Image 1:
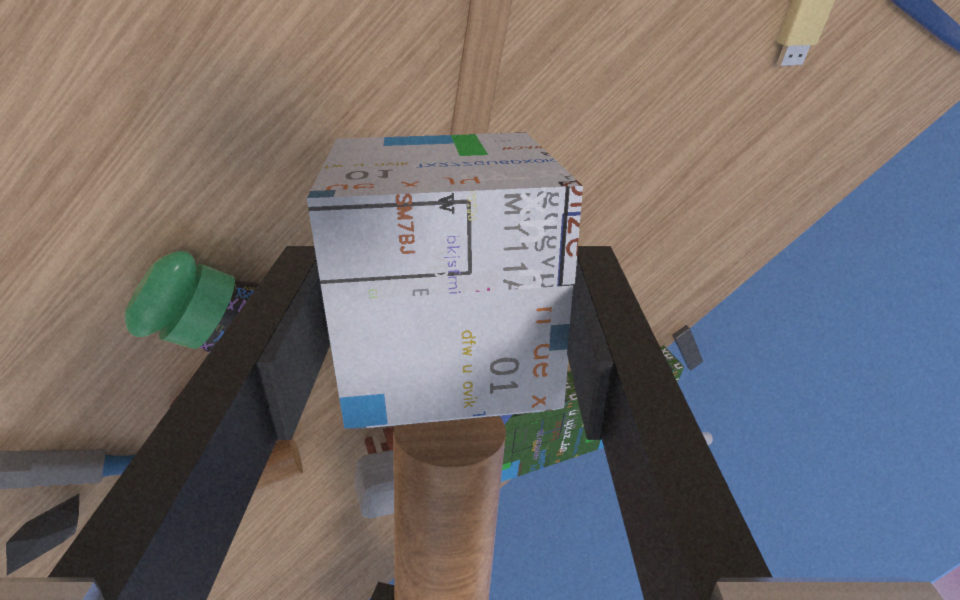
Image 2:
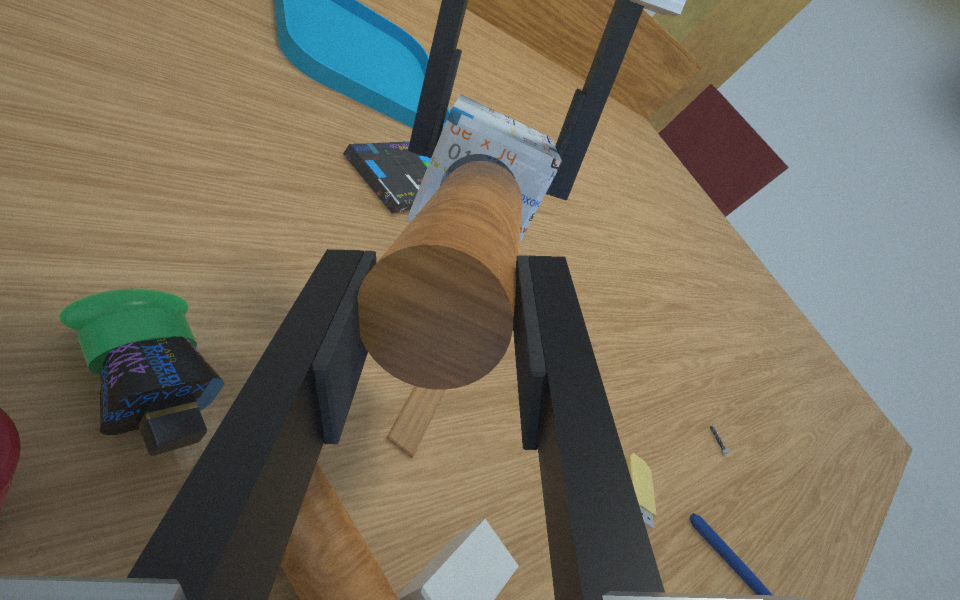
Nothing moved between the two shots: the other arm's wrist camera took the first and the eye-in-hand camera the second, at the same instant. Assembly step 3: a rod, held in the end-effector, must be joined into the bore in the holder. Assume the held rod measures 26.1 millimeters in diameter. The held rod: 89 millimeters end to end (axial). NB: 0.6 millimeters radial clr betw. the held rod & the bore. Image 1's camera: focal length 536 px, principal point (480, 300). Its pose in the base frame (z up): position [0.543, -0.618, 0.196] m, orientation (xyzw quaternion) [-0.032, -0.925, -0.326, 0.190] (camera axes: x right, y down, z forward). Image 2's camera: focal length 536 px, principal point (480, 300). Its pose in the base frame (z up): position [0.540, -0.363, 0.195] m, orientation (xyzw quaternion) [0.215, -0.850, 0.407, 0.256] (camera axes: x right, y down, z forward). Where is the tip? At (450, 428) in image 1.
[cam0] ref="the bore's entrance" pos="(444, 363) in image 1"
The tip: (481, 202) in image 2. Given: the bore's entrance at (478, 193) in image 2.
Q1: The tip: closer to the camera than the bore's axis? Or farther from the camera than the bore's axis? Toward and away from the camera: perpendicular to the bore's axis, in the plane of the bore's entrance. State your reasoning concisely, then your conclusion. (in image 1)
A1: Image 1: tip at (450, 428), bore at (444, 363)
Image 2: tip at (481, 202), bore at (478, 193)
Let g be the gap along the axis, d the offset away from image 1's camera, and s the offset to the right in image 1
s ≈ 0.7 mm
In image 1 it looks 15.0 mm out along the axis: 0.82 g - 0.57 d = 15.0
In image 2 it looks 2.6 mm out along the axis: 0.28 g + 0.94 d + 0.21 s = 2.6
Solving: g = 16.7 mm, d = -2.4 mm
Answer: Closer
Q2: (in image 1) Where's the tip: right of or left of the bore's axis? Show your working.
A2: Tip at (450, 428), bore at (444, 363)
Gap along the axis ≈ 16.6 mm
Pushed straight in, it lands at (447, 369)
Its miss has a component of 3.2 px right
Scale that way ≈ 4.53 px/mm
Offset = 3.2 / 4.53 = 0.7 mm
Answer: Right
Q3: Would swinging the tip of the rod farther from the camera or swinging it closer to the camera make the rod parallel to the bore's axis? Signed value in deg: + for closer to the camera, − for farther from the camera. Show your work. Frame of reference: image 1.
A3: Tip at (450, 428)
50 mm back along its center line: (442, 576)
If it were straight, that would be at (456, 566)
The difference has a component of 9.2 px closer to the camera
At about 3.33 px/mm, that's 9.2 / 3.33 = 2.8 mm
Its rear end leans asin(2.8 / 50) = 3° that way, so its tip points farther from the camera
Answer: 3
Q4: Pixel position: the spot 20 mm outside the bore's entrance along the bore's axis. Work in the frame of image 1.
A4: (447, 432)
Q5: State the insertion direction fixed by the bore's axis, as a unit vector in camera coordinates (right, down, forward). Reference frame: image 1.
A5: [-0.01, -0.88, -0.47]
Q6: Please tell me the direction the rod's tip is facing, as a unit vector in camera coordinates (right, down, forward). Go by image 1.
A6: [0.06, -0.91, -0.42]
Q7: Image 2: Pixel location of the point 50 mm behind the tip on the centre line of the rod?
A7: (462, 249)
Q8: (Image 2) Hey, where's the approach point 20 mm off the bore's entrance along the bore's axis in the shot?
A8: (475, 211)
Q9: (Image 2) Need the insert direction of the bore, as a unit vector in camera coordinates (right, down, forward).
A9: [0.04, -0.46, 0.89]
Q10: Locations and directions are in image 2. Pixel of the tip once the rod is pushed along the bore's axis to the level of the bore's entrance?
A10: (483, 188)
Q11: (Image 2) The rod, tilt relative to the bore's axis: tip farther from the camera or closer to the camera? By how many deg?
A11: Farther, 4°
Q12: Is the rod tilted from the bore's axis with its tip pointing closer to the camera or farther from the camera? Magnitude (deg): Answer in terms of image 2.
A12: Farther, 4°
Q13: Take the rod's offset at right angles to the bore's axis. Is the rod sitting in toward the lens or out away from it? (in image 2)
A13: in
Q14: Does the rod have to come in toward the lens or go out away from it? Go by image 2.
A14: out
